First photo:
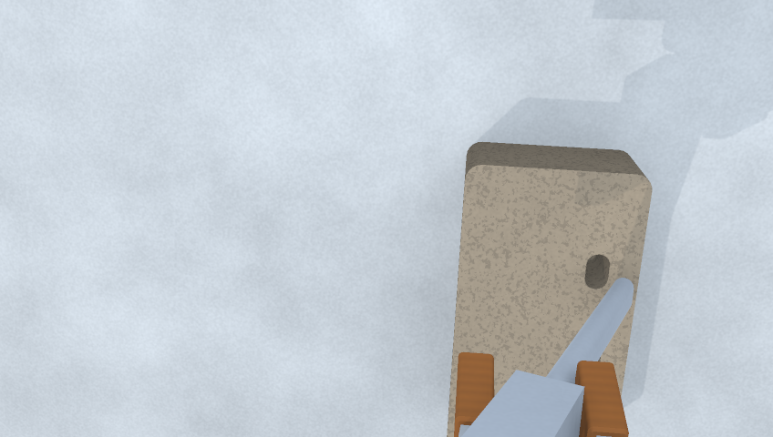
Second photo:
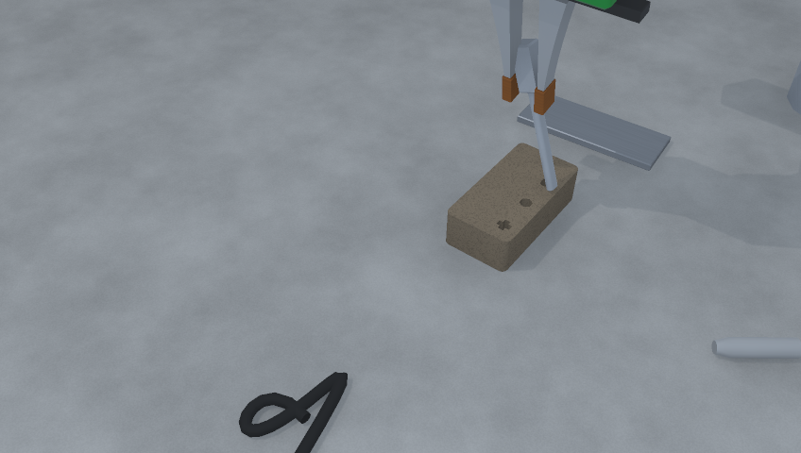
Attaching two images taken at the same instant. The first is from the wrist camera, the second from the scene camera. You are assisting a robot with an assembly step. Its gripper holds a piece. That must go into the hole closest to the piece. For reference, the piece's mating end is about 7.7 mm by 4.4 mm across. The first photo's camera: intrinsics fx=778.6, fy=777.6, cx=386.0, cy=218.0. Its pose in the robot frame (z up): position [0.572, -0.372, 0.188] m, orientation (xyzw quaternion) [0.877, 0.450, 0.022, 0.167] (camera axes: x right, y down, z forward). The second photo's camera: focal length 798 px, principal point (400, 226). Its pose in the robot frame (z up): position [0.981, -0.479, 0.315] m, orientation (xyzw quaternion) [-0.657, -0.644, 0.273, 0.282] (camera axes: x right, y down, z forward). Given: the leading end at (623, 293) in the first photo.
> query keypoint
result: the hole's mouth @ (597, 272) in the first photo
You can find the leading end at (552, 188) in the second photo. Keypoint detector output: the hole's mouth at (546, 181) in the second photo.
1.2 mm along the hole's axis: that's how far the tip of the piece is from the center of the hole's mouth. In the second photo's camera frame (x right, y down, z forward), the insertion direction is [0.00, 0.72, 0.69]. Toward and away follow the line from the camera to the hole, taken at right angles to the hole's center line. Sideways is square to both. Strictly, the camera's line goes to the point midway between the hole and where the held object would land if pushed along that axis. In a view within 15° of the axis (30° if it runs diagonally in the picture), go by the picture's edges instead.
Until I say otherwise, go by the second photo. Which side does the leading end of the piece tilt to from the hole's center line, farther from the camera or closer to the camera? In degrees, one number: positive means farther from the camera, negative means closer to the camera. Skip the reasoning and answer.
-11
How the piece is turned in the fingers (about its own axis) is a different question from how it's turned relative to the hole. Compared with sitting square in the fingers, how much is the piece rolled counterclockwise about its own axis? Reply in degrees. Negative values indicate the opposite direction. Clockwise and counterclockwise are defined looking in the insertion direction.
-1
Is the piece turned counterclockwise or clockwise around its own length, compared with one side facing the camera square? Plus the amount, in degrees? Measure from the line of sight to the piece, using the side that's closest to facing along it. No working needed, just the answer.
34° clockwise
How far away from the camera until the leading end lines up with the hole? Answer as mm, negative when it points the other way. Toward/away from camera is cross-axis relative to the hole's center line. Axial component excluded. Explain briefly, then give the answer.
The second photo: leading end at (552, 188), hole at (546, 181)
The first photo: leading end at (623, 293), hole at (597, 272)
Let g be the gap along the axis, d the offset away from the second photo's camera, and s the offset to the right in the second photo
s ≈ 3.8 mm
In the second photo it looks -3.0 mm out along the axis: 0.77 g + 0.64 d = -3.0
In the first photo it looks 6.2 mm out along the axis: 0.4 g - 0.92 d + 0.03 s = 6.2
Solving: g = 1.2 mm, d = -6.1 mm
=> 6.1
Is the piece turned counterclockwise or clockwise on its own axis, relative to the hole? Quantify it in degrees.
1° counterclockwise
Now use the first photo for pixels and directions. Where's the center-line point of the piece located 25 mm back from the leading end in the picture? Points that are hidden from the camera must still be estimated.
(597, 332)
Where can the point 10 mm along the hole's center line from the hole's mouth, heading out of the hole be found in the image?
(604, 290)
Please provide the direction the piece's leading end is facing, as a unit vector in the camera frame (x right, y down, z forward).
[0.46, -0.22, 0.86]
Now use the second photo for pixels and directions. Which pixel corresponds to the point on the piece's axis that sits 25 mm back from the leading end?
(544, 147)
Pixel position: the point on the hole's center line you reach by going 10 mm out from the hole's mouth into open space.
(548, 168)
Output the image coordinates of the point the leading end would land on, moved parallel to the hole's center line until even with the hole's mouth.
(552, 189)
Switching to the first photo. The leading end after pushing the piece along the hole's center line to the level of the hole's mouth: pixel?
(622, 291)
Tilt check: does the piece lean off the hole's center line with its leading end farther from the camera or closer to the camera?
farther
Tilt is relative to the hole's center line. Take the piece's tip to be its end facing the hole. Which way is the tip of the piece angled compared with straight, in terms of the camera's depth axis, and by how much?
Away from the camera, 13°
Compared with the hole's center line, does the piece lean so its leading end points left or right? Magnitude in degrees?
17° right
